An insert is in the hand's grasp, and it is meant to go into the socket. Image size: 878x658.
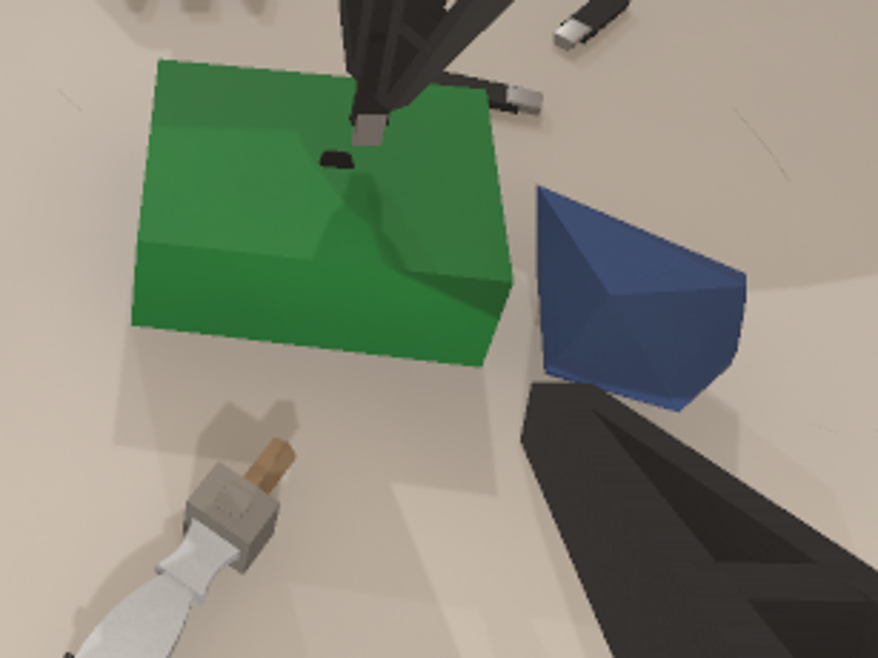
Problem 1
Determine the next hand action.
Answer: Tilt the insert's top 3° towards the camera, pivoting on its bottom. Roll it 9° clockwise, as seen from its top. Move the insert 4 mm left and 2 mm towards the camera. Then push it straight in.

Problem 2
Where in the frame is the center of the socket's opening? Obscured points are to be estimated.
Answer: (336, 159)

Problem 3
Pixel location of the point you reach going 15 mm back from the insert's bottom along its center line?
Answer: (377, 81)

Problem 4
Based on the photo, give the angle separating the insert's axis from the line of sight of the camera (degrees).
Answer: 49

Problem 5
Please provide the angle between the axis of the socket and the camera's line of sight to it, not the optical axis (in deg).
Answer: 45

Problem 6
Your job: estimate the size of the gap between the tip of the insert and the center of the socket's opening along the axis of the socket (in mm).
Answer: 5

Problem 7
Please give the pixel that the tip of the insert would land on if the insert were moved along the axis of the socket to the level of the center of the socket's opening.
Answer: (360, 159)

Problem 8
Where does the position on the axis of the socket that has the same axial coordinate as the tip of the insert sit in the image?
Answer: (341, 140)
